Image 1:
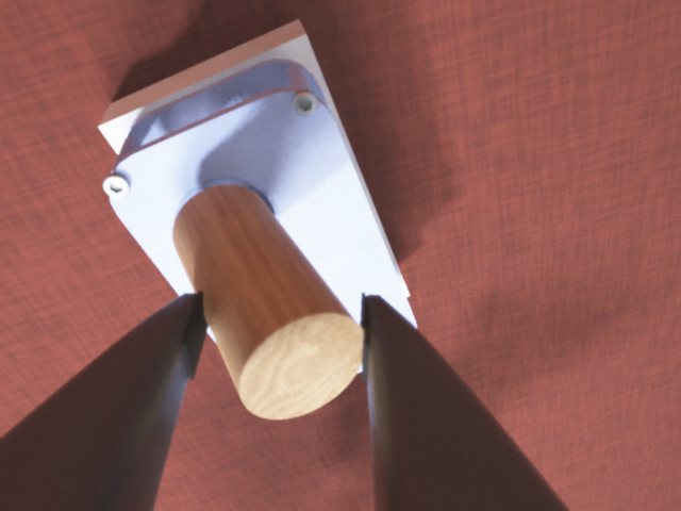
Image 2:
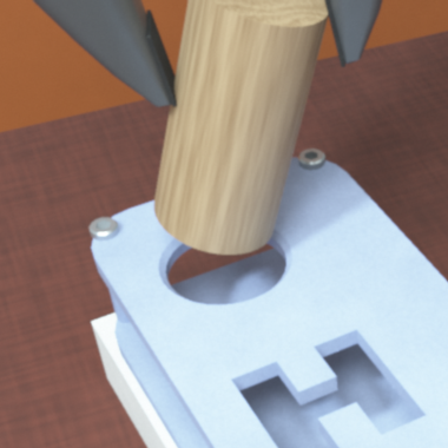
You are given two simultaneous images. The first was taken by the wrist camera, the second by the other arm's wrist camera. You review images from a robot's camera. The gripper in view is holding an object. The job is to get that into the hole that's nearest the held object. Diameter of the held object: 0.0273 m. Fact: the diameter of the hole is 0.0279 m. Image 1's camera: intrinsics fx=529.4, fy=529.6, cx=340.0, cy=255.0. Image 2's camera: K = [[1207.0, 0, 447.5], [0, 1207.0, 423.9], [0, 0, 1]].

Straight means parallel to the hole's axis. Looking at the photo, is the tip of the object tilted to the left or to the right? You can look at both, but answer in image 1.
To the left.
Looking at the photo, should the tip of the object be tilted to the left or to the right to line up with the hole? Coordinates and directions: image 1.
To the right.
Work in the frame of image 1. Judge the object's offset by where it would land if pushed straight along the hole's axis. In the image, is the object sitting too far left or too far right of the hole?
Left
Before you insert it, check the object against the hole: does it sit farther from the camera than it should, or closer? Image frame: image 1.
Closer
